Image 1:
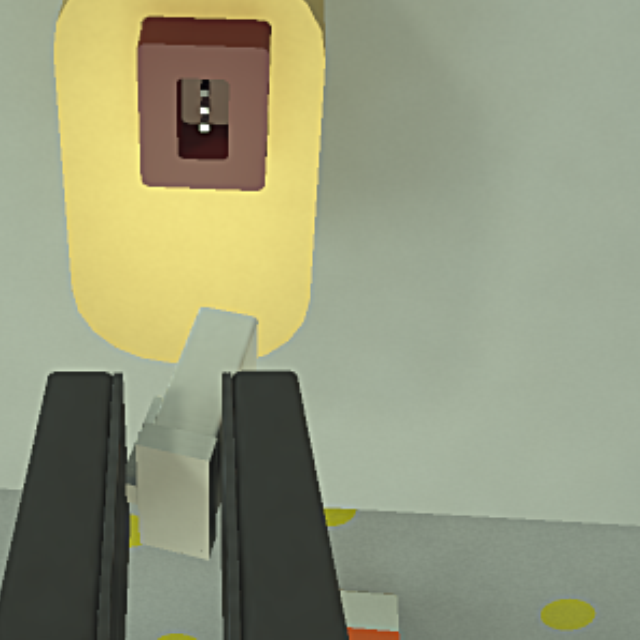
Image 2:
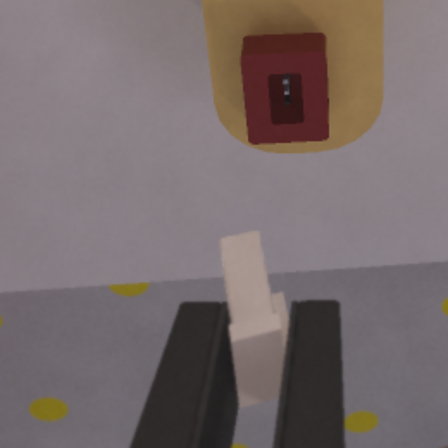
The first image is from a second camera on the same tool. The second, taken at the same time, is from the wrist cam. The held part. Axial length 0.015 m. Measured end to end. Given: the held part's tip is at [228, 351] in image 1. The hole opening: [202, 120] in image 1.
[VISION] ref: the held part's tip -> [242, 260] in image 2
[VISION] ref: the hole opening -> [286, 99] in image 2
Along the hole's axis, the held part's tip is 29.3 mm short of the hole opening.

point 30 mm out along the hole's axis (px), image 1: [176, 352]
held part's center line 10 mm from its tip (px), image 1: [192, 451]
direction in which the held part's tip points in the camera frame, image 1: [0.28, -0.57, 0.77]
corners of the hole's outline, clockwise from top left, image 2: [267, 74], [301, 72], [304, 123], [271, 124]
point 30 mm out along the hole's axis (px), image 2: [276, 264]
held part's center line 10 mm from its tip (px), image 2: [253, 331]
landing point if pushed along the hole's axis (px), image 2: [258, 99]
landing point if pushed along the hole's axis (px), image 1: [244, 124]
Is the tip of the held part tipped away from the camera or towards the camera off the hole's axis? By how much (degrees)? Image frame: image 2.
2° away
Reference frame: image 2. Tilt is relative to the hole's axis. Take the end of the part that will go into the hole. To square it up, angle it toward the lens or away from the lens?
Toward the lens
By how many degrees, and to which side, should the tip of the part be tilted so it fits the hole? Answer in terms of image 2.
12° to the right
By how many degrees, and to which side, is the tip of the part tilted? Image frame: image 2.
12° to the left
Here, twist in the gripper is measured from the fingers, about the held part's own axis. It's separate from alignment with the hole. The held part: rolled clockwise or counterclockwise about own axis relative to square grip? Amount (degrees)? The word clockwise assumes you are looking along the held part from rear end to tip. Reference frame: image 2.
0°
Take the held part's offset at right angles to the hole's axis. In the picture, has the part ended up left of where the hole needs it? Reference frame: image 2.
Yes
